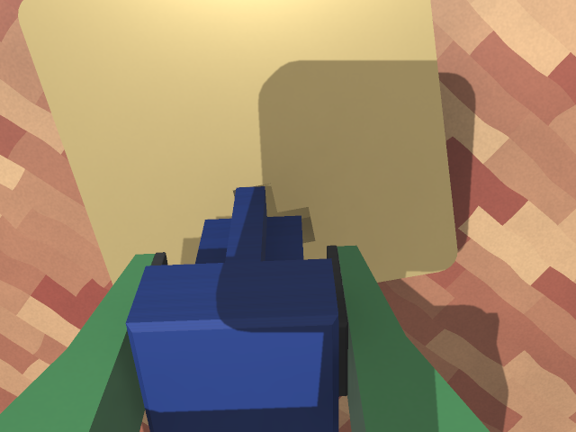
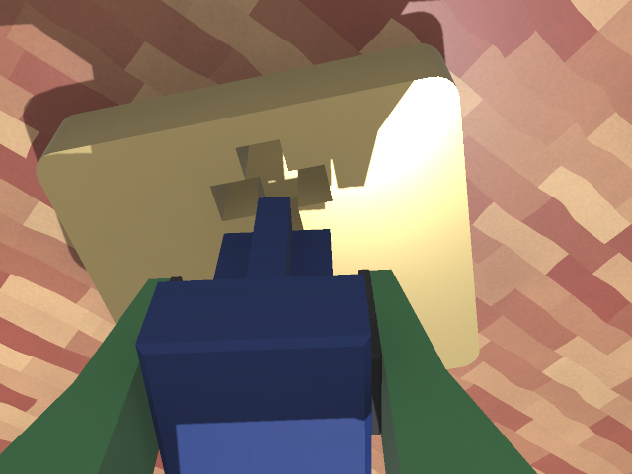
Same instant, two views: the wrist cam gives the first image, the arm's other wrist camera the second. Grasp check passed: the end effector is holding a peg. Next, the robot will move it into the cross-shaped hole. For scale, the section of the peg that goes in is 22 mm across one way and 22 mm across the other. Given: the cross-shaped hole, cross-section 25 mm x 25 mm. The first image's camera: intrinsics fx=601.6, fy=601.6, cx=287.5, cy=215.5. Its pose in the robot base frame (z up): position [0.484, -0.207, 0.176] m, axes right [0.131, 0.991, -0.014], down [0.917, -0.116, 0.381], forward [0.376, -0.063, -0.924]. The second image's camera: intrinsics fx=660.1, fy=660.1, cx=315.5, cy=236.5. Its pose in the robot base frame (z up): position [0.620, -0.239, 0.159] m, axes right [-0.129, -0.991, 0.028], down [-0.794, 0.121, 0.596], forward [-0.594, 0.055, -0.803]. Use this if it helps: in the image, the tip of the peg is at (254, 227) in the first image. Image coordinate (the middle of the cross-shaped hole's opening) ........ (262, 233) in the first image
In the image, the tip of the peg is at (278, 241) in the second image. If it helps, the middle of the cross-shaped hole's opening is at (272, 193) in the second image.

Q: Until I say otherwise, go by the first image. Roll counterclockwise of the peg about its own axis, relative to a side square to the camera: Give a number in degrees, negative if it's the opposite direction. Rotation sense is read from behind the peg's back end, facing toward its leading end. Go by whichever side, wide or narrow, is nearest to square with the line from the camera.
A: 8
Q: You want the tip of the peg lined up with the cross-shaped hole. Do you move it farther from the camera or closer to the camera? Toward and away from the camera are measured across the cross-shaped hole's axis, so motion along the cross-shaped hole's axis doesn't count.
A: Farther
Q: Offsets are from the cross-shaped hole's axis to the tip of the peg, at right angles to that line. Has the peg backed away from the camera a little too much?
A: No
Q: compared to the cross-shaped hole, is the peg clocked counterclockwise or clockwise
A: clockwise
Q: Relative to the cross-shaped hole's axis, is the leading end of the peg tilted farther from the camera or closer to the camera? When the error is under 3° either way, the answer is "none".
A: Closer
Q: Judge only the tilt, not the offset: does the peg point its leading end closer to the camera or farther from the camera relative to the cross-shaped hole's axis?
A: Closer
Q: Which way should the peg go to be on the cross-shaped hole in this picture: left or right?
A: right
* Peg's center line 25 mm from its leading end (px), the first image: (249, 292)
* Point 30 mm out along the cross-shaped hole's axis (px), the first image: (255, 292)
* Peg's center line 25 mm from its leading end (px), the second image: (272, 312)
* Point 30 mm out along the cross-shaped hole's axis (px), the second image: (267, 284)
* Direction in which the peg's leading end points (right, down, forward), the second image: [-0.01, -0.49, 0.87]
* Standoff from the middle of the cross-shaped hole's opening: 9.7 mm
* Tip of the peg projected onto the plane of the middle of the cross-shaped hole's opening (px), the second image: (279, 215)
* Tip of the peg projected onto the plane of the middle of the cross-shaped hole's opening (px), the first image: (256, 211)
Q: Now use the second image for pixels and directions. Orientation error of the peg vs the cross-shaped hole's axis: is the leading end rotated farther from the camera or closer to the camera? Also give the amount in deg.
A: 7° farther
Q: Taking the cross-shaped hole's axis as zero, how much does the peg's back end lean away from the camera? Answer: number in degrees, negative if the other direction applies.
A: -7
